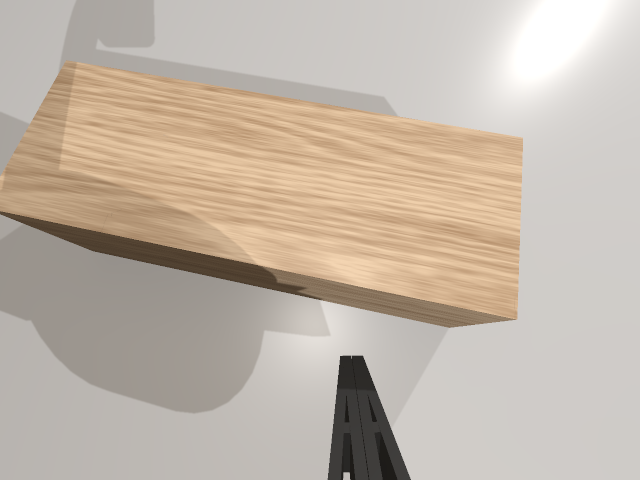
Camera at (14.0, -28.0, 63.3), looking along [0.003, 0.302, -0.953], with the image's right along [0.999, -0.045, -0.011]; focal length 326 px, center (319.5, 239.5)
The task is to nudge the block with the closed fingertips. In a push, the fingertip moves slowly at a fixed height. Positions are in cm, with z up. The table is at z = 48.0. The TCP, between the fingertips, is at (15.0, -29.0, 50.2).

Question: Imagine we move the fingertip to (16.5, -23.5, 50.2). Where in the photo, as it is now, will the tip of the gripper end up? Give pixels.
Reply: (378, 229)

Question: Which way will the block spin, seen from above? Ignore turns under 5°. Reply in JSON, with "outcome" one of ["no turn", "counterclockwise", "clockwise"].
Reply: {"outcome": "counterclockwise"}

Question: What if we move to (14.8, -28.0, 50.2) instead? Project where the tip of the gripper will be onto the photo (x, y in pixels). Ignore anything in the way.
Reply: (345, 342)

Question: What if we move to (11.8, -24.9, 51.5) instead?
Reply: (260, 258)

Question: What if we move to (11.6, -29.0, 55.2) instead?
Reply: (221, 395)
